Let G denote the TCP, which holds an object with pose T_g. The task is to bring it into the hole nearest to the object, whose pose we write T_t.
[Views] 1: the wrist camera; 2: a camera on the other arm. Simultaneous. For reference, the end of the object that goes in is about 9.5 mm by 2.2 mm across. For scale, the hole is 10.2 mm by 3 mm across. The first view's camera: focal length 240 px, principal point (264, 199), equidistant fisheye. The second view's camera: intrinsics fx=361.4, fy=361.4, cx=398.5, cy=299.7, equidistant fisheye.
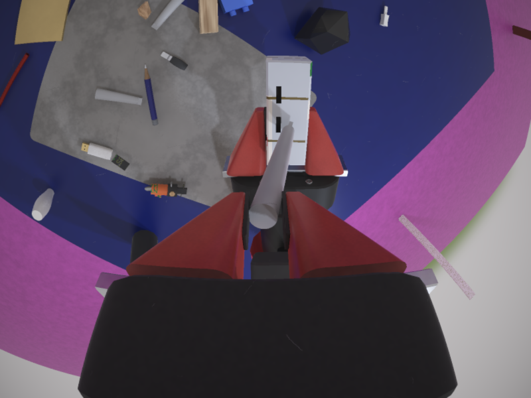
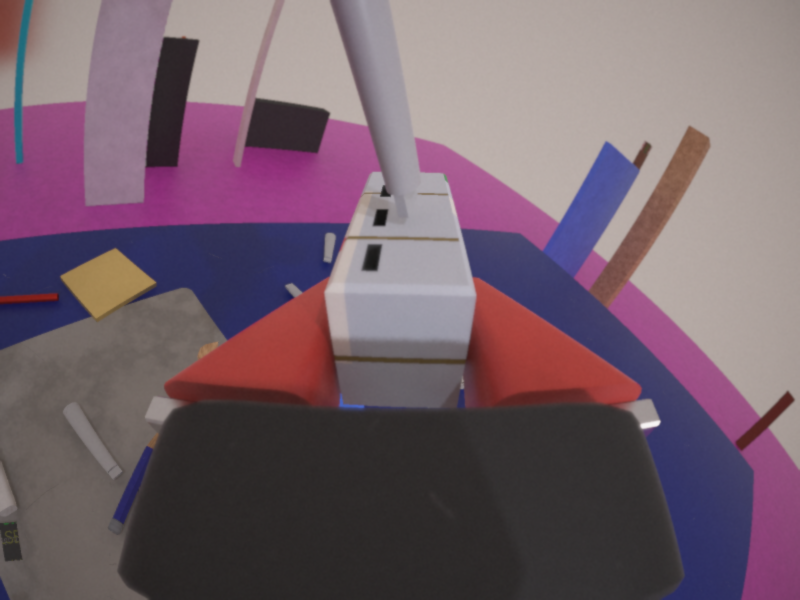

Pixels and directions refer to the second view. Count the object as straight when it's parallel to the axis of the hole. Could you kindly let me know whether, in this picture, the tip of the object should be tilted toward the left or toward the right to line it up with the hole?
The tip should be tilted toward the left.
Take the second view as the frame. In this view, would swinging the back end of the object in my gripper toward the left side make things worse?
Yes
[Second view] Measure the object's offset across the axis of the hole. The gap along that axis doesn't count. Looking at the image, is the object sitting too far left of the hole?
No
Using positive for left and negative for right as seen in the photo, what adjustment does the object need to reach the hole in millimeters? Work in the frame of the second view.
+6 mm
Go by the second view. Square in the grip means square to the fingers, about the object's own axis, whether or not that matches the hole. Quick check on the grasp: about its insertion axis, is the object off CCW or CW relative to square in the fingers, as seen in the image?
CW
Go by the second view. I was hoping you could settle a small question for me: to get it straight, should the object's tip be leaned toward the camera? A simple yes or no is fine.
Yes
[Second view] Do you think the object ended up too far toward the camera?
Yes
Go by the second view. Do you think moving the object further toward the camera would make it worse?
Yes
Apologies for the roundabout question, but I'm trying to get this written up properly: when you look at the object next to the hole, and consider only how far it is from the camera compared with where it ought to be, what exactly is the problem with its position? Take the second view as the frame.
It's too close to the camera
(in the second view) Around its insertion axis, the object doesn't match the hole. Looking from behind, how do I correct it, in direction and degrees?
Counter-clockwise by 13°
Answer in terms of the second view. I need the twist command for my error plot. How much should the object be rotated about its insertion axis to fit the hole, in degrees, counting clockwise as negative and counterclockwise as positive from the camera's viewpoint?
13°
